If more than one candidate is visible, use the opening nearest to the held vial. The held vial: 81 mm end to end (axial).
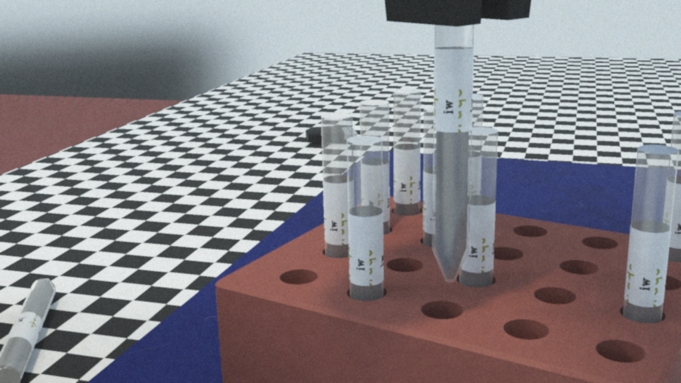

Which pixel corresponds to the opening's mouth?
(442, 309)
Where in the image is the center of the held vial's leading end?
(450, 280)
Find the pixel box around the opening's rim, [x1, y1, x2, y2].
[420, 300, 463, 319]
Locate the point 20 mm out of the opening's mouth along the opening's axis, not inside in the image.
(443, 239)
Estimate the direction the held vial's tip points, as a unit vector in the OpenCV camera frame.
[0.02, 0.97, 0.24]
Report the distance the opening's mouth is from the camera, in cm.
22.2 cm
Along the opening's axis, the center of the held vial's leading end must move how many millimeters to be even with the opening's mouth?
9 mm
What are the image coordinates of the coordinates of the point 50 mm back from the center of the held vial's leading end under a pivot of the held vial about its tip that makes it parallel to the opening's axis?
(453, 92)
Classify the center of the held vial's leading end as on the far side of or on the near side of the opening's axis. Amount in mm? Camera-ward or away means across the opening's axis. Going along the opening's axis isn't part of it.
near side, 2 mm
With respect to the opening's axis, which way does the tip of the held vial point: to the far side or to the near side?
near side
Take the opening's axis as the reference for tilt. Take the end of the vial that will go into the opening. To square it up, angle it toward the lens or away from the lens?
Away from the lens
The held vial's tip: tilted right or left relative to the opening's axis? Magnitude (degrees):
0 deg
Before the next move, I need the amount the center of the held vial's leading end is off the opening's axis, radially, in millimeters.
3 mm
